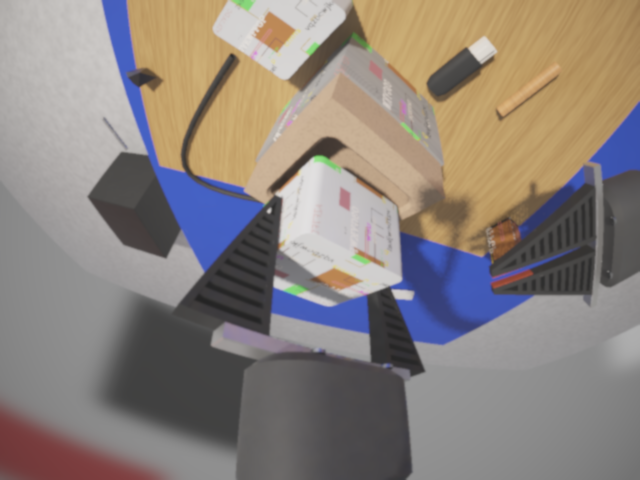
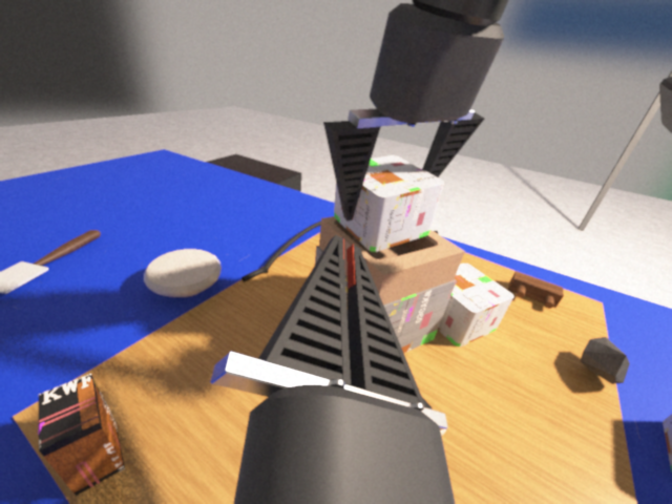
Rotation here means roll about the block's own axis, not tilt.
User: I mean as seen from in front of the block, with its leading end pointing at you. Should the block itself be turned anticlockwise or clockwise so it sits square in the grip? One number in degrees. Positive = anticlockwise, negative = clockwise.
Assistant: 0
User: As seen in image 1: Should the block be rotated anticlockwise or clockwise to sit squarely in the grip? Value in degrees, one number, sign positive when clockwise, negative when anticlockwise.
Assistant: 0
